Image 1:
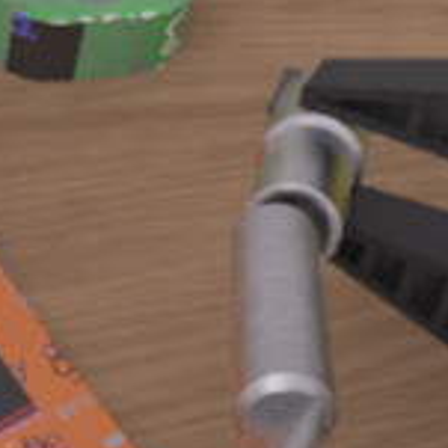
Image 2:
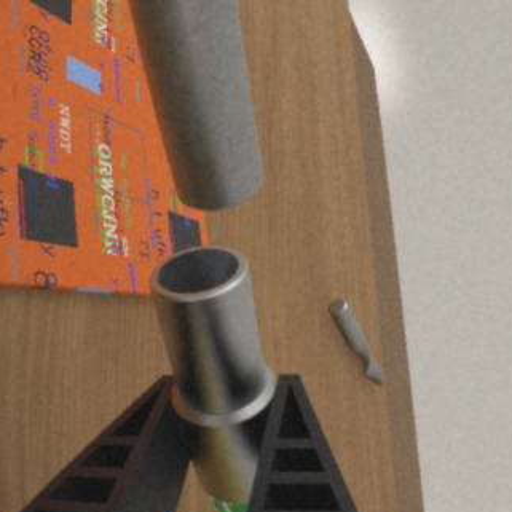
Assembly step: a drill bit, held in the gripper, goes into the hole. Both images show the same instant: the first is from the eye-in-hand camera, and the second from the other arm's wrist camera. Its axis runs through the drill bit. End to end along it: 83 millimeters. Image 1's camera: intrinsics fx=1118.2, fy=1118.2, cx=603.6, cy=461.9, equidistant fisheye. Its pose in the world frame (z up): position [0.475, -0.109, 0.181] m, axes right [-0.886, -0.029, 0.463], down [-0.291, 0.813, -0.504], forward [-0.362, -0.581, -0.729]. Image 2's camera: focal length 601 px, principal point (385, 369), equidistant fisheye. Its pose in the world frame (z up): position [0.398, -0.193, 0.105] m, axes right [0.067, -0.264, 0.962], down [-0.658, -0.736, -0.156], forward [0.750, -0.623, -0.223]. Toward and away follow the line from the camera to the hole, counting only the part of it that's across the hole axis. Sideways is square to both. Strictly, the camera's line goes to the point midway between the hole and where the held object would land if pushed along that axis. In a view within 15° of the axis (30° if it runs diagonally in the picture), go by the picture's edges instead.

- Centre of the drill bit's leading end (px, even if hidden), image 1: (273, 237)
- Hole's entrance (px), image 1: (290, 230)
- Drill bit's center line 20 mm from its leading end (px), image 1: (278, 326)
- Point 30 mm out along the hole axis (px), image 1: (259, 346)
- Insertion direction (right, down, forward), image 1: [-0.10, -0.65, 0.76]
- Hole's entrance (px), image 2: (197, 269)
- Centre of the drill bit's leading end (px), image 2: (221, 190)
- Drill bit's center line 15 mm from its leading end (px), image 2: (200, 92)
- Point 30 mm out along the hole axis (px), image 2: (164, 65)
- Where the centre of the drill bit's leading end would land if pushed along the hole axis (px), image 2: (232, 261)
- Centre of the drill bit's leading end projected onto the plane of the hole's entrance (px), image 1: (285, 199)
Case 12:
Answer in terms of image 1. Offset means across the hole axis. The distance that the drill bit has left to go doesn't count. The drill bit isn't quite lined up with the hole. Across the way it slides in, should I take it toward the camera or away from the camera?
away
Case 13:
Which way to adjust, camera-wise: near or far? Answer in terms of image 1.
Far.
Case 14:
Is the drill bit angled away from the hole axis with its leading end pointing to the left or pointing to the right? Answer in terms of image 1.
Left
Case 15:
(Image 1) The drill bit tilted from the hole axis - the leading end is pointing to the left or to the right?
Left
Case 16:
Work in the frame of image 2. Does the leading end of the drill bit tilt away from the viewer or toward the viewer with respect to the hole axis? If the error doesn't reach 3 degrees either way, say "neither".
Away
